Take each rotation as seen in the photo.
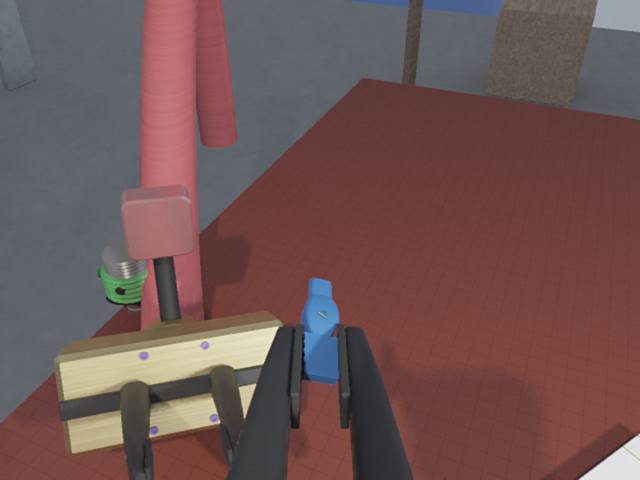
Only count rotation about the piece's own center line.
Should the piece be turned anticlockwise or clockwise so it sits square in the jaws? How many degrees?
anticlockwise, 17 degrees
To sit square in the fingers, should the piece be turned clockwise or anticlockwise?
anticlockwise
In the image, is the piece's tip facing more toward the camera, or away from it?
away
